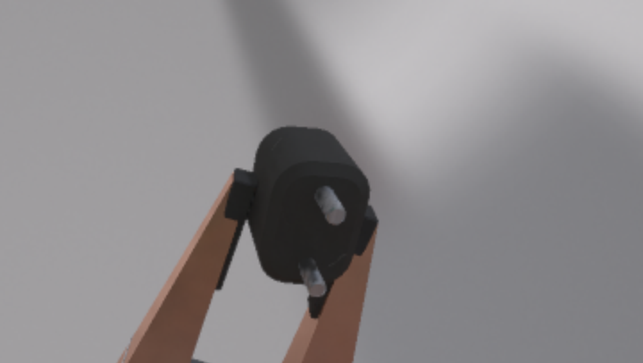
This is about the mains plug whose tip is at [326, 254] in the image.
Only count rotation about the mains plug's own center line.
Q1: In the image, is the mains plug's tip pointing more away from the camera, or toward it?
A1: Toward
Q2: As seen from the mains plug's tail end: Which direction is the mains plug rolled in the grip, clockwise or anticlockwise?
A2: Clockwise
